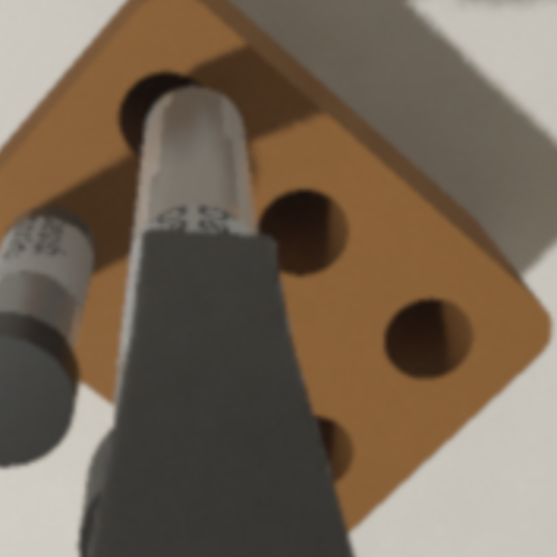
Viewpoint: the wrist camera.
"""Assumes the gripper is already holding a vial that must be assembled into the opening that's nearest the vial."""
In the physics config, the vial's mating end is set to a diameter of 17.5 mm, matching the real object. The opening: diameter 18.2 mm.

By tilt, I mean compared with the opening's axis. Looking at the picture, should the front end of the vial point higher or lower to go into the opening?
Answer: lower

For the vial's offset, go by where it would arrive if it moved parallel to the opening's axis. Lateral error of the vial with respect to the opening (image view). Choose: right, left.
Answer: Right
